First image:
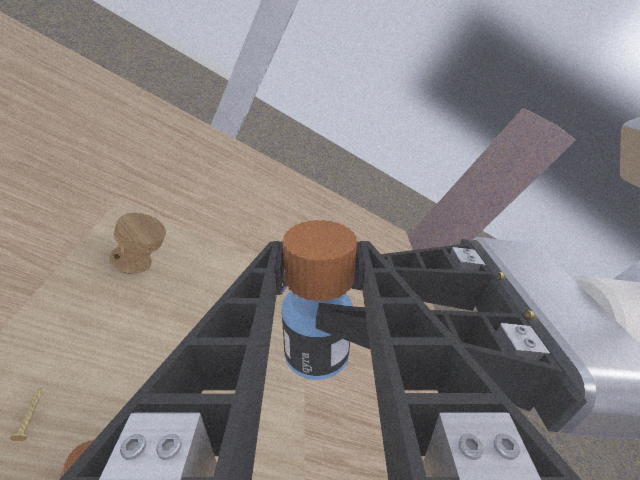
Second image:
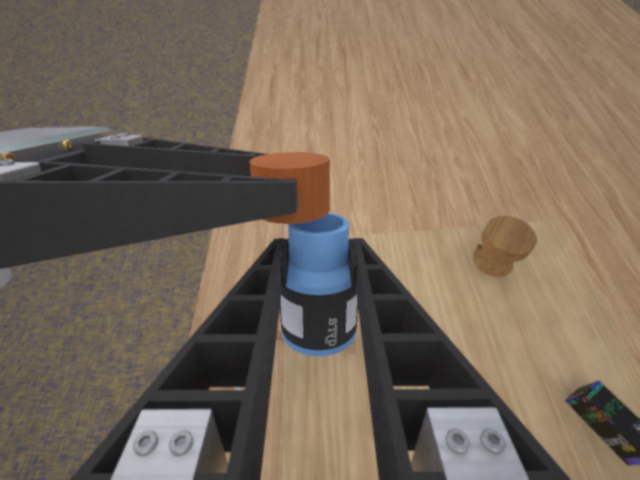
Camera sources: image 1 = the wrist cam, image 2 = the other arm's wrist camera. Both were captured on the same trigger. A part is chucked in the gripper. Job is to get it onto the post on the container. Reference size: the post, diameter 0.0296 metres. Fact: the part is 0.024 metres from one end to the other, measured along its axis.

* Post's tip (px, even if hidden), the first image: (317, 273)
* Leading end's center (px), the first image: (319, 277)
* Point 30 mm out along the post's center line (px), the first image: (317, 225)
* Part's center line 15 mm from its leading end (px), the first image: (319, 253)
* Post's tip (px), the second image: (318, 222)
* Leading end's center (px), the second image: (292, 209)
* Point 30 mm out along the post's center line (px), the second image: (318, 159)
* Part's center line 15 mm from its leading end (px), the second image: (291, 178)
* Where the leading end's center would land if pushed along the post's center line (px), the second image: (293, 222)
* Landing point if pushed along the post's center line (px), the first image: (319, 287)
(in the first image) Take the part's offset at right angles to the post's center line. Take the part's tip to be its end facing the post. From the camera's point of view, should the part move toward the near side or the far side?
Toward the far side.
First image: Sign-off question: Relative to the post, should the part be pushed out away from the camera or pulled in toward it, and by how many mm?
Out away from the camera, 12.1 mm
